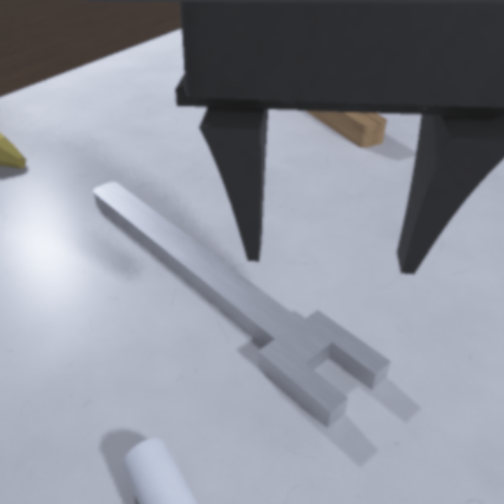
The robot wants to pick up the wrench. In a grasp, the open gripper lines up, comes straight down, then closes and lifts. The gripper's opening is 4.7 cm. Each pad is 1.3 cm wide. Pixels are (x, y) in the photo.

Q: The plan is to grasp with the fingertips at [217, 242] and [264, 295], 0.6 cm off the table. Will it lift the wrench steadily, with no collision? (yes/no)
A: no
